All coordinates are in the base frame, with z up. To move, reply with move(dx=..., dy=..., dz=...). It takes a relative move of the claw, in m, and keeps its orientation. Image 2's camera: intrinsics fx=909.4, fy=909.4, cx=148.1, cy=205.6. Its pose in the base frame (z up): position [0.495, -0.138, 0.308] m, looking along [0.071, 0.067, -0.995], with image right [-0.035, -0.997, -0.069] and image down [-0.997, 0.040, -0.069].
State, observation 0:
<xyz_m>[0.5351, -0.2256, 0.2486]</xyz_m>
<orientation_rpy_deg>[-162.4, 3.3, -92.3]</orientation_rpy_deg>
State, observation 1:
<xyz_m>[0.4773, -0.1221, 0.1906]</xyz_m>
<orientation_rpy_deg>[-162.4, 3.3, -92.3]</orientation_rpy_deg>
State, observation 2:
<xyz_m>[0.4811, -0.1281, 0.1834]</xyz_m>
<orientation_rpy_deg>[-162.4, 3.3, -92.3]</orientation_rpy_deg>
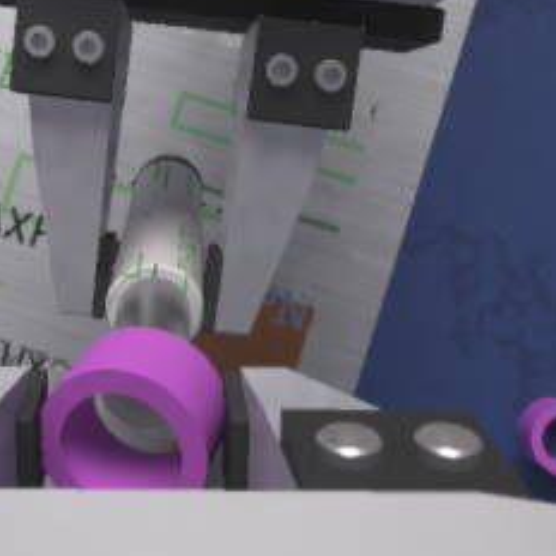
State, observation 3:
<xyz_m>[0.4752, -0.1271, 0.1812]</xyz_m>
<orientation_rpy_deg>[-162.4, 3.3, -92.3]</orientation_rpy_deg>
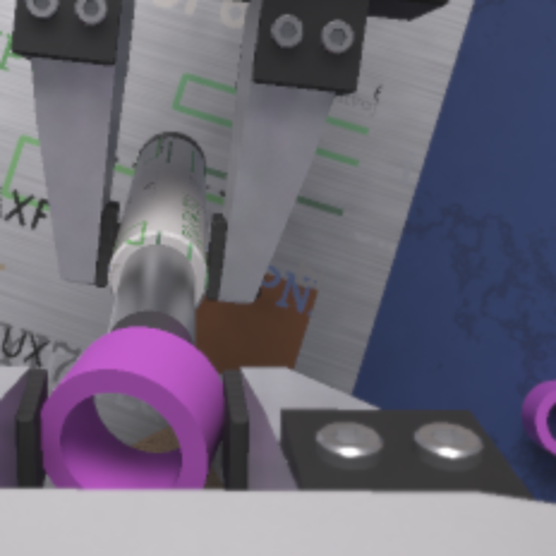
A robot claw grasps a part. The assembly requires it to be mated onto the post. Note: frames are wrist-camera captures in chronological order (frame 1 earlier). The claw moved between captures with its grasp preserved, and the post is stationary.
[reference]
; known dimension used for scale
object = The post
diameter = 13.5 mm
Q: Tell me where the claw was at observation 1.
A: [0.4773, -0.1221, 0.1906]
